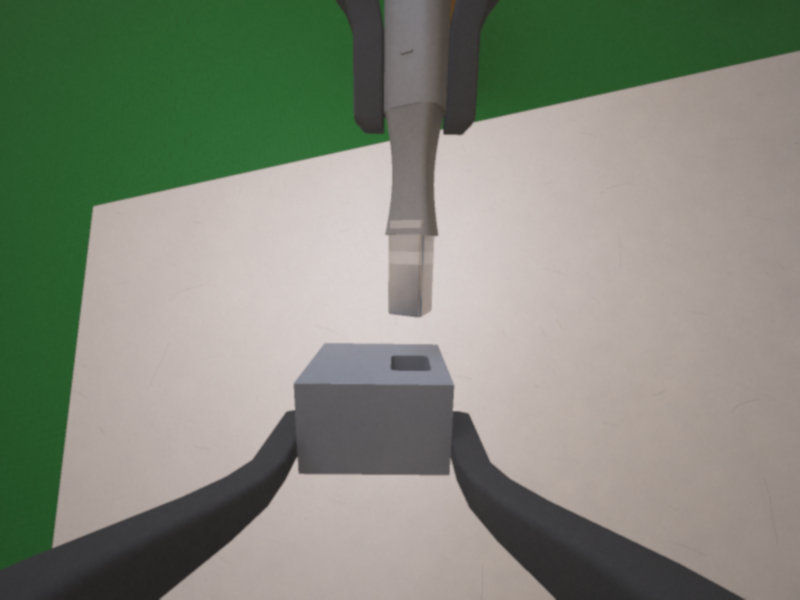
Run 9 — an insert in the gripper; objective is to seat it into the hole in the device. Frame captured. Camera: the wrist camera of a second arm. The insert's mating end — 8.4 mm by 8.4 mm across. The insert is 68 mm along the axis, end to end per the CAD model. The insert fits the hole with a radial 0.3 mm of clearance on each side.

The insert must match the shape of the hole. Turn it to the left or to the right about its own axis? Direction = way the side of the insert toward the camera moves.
right
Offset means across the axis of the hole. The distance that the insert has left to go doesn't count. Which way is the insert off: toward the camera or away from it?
Away from the camera, 3.7 mm.
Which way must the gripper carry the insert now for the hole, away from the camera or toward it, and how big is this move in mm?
Toward the camera, 3.7 mm.
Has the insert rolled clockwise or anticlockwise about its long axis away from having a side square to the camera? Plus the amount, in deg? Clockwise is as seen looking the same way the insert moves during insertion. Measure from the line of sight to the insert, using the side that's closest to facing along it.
clockwise, 22 deg
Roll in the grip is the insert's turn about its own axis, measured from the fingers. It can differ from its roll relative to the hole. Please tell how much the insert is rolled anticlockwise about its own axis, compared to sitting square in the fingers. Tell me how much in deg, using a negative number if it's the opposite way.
-25
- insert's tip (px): [410, 312]
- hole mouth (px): [410, 362]
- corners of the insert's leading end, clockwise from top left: [387, 314], [401, 307], [431, 311], [420, 317]
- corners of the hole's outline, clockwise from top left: [391, 355], [427, 355], [431, 371], [390, 370]
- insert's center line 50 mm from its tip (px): [415, 75]
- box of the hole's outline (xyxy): [390, 355, 431, 371]
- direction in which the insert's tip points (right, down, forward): [-0.02, 0.98, 0.18]
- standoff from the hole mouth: 11.1 mm
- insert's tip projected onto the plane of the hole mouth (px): [409, 356]
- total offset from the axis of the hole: 3.7 mm
